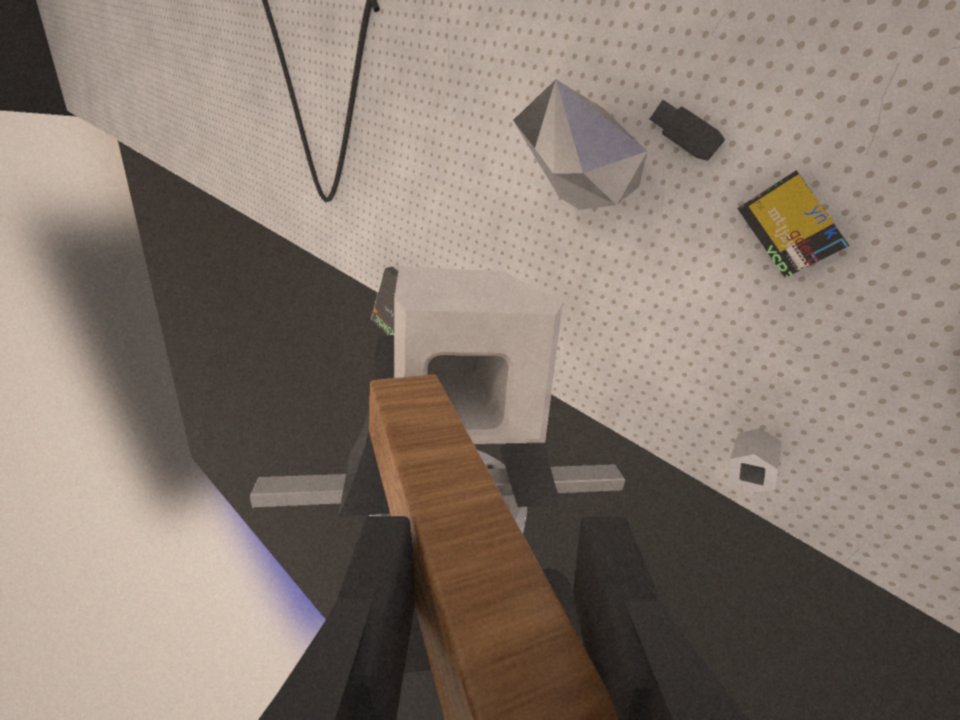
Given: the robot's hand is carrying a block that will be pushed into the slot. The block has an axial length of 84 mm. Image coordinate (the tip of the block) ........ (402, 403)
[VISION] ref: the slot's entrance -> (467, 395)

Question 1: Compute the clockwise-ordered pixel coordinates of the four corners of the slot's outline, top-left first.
(428, 356), (510, 357), (503, 431), (425, 432)

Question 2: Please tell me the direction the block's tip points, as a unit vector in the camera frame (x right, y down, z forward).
[-0.37, -0.51, 0.78]

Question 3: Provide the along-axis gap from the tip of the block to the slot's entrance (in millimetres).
3.4 mm

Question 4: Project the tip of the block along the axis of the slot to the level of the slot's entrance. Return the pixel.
(402, 397)

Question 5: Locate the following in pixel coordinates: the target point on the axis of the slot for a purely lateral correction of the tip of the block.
(469, 401)

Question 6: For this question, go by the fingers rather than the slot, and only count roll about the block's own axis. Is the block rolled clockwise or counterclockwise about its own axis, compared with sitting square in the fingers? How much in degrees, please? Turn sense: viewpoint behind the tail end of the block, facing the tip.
clockwise, 10°

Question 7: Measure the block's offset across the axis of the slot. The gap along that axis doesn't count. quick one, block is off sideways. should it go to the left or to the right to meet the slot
to the right

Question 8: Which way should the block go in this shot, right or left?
It should go right.

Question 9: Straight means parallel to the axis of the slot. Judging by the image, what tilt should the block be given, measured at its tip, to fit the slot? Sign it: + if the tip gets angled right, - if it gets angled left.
11°

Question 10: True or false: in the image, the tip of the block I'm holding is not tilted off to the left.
False

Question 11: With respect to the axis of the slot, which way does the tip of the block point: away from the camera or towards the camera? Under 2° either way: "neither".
towards

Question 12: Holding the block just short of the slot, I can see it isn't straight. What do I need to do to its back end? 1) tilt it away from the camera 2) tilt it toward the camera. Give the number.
2

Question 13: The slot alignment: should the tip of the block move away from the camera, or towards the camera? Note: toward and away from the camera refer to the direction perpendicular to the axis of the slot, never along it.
away

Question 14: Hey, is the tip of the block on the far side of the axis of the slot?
no
